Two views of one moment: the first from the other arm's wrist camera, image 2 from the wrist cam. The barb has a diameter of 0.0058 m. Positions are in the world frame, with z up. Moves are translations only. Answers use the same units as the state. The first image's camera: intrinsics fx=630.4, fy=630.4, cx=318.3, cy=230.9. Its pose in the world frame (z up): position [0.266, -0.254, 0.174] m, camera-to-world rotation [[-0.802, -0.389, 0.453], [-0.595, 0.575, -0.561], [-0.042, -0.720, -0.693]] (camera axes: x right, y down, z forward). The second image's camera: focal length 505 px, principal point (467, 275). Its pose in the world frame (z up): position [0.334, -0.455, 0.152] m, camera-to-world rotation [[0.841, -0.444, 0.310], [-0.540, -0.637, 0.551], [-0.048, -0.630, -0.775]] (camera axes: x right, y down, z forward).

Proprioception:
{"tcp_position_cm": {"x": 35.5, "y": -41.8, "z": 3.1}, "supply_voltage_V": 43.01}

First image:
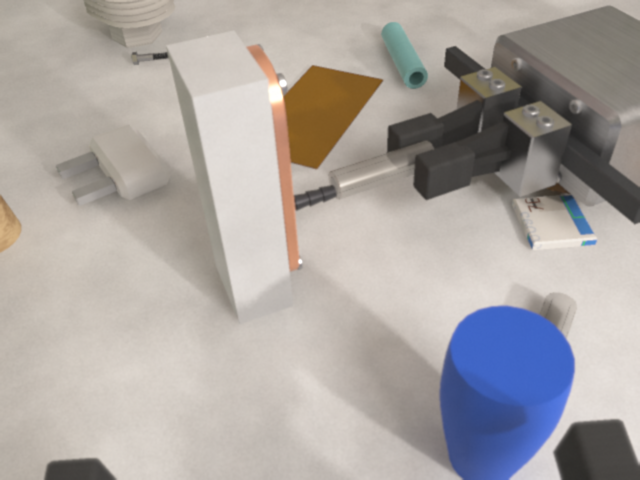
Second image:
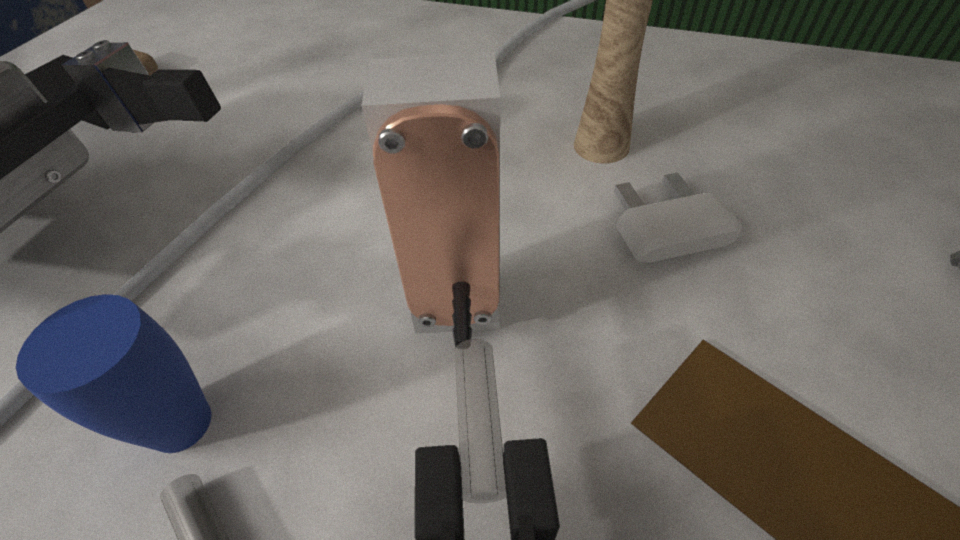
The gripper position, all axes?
{"x": 35.5, "y": -41.8, "z": 3.1}
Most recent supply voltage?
43.01 V
